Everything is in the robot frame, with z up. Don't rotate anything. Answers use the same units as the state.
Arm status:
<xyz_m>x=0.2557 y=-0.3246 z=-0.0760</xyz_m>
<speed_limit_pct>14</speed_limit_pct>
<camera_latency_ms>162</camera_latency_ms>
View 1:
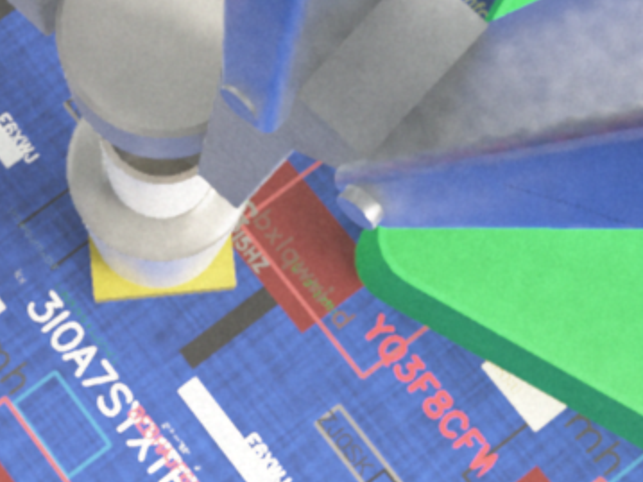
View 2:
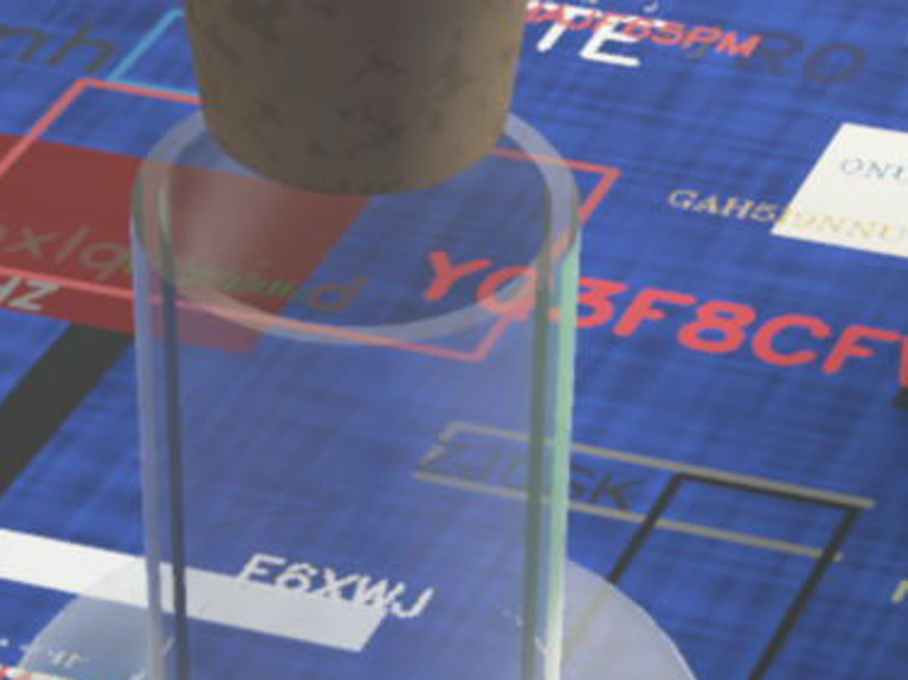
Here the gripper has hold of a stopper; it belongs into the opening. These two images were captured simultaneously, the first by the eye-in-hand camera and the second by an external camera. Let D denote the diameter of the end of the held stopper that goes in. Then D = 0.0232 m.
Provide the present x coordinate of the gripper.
0.2557 m
